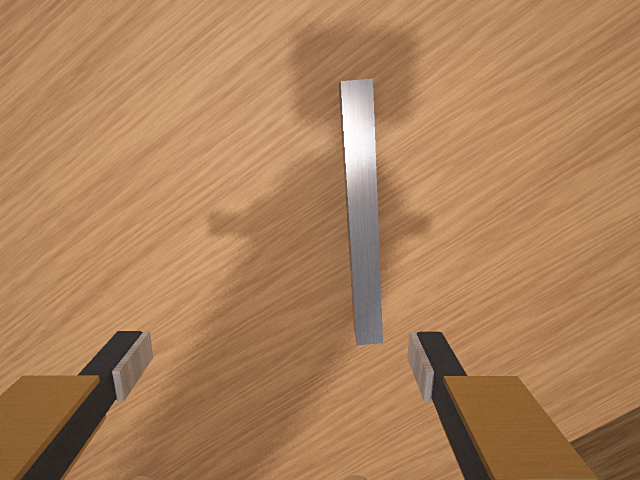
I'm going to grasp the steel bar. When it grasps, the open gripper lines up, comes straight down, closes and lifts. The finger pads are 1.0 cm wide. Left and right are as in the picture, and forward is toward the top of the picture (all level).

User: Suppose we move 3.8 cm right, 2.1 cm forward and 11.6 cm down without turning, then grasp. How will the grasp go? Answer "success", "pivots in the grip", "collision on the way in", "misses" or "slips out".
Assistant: success
